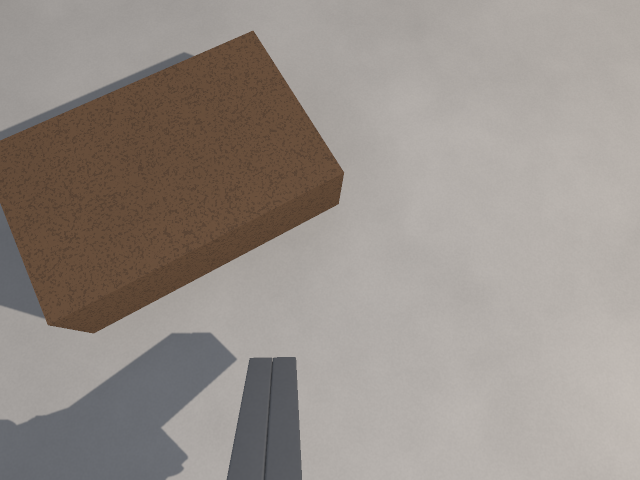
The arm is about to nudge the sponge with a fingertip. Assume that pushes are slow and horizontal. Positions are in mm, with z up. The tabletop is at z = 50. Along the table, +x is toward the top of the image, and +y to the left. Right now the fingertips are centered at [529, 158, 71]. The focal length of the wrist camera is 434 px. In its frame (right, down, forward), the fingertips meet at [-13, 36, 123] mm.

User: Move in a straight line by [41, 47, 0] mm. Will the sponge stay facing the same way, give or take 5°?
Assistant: No.
